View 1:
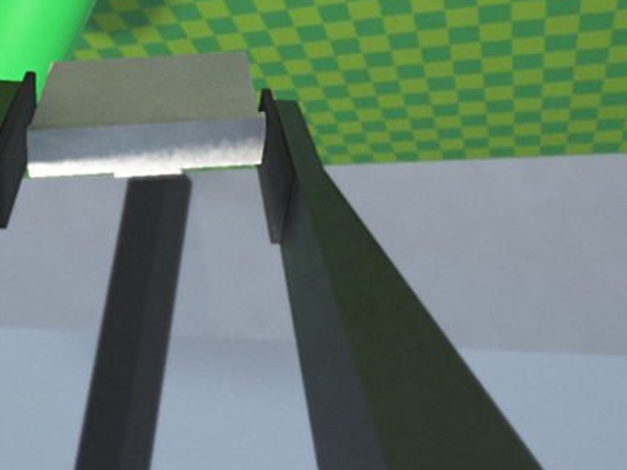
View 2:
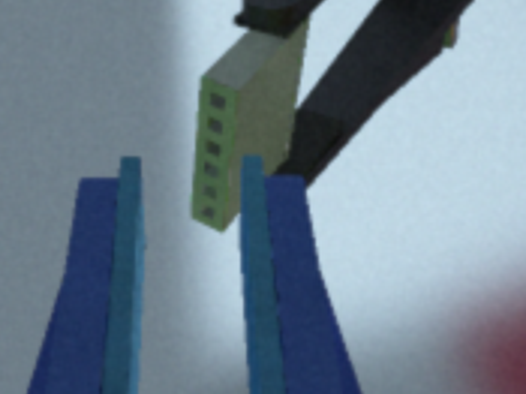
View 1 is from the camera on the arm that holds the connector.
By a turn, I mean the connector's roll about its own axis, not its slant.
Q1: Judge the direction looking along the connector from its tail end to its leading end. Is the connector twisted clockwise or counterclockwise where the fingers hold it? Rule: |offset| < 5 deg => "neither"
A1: counterclockwise
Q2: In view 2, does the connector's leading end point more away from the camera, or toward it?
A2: toward
